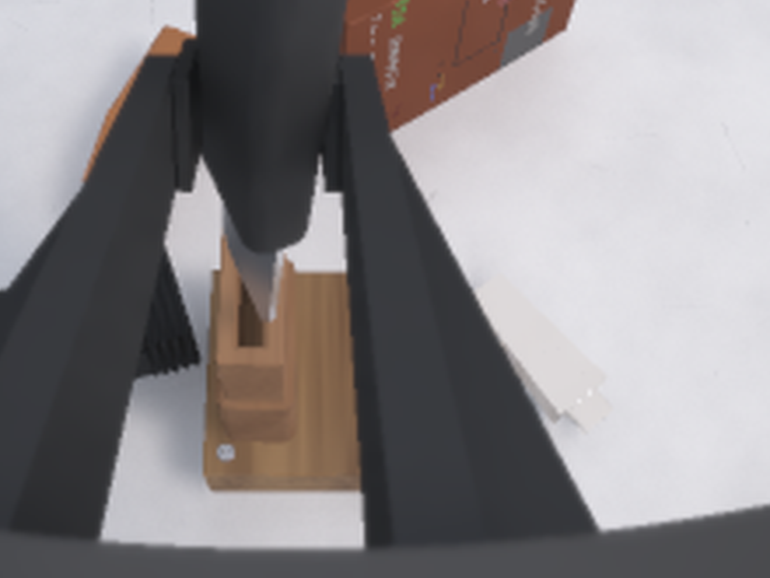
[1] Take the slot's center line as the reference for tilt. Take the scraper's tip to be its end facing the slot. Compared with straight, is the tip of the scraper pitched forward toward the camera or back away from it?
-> The tip is pitched back away from the camera.
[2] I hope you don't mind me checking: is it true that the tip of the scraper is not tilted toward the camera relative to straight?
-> Yes
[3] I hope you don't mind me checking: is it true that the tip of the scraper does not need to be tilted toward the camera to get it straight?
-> No
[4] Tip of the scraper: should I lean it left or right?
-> Right.
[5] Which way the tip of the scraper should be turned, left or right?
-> It should be turned to the right.
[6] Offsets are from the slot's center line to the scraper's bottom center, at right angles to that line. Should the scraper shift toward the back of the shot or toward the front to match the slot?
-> Toward the back
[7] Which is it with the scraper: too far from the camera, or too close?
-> Too close to the camera, 3.9 mm.
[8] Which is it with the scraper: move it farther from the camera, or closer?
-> Move it farther from the camera, 3.9 mm.
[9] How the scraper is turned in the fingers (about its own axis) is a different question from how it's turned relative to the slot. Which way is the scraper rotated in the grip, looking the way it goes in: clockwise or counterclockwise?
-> counterclockwise
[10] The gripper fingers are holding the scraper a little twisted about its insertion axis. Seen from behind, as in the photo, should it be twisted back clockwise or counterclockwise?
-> Clockwise
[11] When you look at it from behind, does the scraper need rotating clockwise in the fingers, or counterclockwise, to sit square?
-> clockwise
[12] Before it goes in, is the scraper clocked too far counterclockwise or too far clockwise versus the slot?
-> counterclockwise
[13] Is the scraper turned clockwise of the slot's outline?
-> No.
